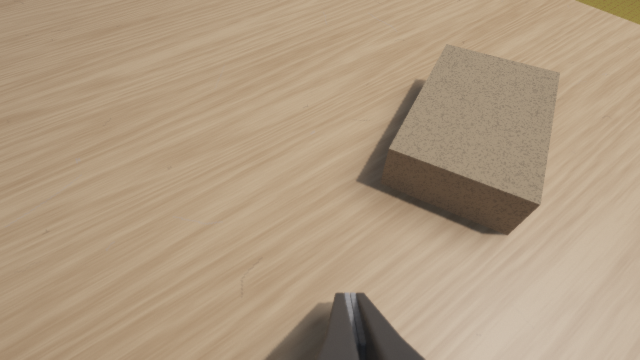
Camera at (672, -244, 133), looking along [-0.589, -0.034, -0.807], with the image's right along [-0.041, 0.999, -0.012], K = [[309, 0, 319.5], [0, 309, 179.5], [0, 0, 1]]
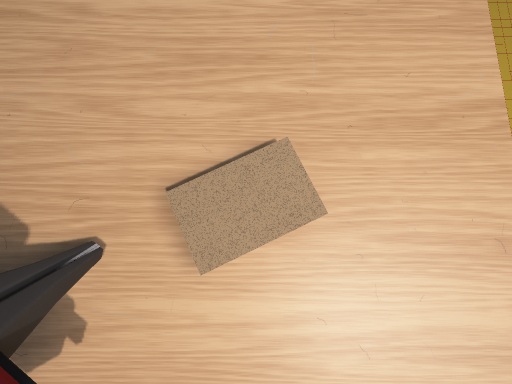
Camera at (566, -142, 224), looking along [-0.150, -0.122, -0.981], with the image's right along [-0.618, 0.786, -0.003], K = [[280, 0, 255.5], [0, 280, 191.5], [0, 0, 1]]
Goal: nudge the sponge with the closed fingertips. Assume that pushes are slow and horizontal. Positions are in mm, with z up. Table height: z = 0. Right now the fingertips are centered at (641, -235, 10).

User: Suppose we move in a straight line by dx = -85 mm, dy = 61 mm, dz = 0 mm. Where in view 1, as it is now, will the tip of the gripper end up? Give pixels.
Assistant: (461, 143)

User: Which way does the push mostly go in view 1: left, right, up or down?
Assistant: up

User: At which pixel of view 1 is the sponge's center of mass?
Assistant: (472, 126)

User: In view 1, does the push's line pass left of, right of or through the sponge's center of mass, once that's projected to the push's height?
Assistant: Through it

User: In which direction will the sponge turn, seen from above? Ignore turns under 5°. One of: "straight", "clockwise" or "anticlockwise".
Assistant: straight

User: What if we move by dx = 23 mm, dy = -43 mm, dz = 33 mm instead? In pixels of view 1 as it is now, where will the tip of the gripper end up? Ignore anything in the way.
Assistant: (191, 359)
